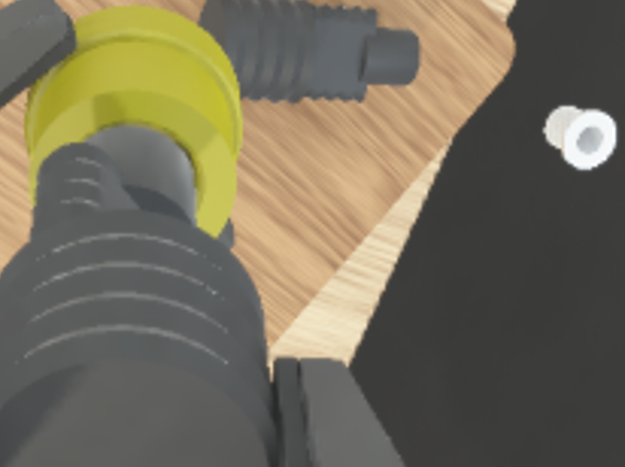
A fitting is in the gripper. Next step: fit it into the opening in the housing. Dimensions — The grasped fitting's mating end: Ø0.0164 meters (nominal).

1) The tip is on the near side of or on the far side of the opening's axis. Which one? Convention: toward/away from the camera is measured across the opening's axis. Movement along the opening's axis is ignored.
near side

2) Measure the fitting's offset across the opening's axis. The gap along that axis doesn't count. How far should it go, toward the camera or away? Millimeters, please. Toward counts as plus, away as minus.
-4.9 mm

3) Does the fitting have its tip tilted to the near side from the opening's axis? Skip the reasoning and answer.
no

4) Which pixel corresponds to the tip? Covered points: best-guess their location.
(128, 183)

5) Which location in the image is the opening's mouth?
(132, 185)

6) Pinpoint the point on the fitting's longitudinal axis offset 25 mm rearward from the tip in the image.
(126, 285)

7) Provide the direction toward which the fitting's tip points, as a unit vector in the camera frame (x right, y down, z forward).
[-0.01, -0.56, 0.83]

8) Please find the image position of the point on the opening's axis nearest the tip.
(131, 217)

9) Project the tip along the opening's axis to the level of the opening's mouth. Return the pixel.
(129, 151)
